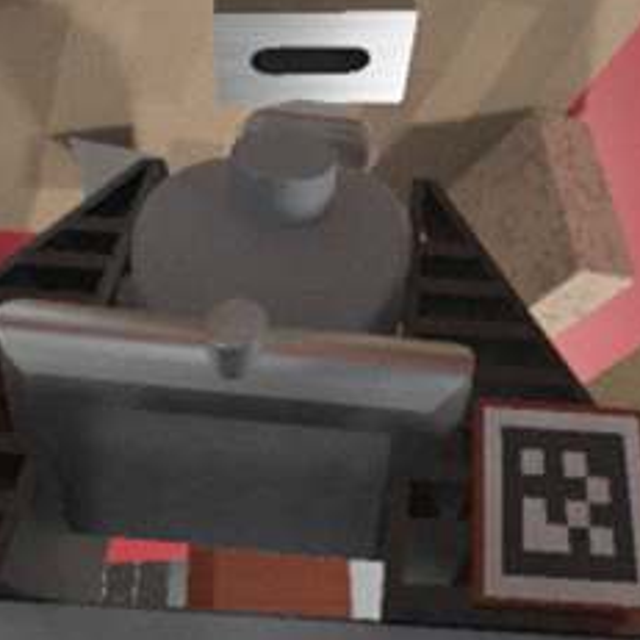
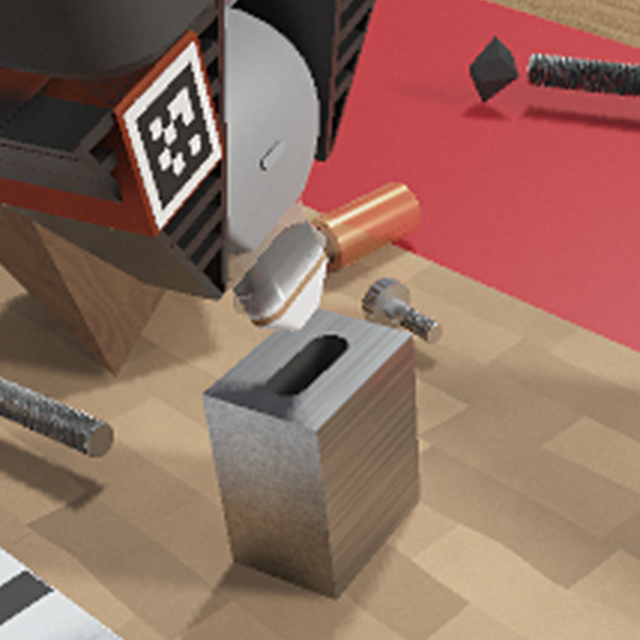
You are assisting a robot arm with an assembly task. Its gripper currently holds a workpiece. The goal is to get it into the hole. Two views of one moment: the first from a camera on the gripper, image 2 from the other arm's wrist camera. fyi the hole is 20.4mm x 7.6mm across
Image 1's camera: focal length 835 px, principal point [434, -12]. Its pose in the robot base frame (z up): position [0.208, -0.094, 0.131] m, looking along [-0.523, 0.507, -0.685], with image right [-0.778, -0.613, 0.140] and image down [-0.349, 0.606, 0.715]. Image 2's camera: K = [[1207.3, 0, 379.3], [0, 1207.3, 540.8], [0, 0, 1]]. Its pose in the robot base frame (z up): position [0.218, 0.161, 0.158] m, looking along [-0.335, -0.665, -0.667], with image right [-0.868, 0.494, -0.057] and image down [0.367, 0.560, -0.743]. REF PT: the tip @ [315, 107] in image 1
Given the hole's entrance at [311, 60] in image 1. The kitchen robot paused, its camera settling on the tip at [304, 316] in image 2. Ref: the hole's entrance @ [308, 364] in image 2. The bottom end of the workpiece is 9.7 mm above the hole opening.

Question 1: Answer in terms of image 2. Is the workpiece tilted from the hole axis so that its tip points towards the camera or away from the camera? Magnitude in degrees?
0 degrees
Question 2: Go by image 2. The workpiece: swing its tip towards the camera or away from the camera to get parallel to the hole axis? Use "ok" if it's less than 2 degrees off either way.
ok
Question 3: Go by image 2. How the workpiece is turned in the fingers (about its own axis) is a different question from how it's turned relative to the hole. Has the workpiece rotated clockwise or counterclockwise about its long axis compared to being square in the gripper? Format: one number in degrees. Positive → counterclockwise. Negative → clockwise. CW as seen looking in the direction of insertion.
-3
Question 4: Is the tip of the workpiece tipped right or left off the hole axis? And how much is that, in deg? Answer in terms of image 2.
Right, 19 degrees
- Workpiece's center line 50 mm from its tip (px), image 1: [247, 389]
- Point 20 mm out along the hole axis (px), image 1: [316, 162]
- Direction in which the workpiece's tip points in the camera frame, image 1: [0.02, -0.49, 0.87]
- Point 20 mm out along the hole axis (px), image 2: [296, 262]
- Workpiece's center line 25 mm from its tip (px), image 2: [237, 191]
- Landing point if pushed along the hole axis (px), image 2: [309, 363]
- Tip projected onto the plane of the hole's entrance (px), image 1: [313, 60]
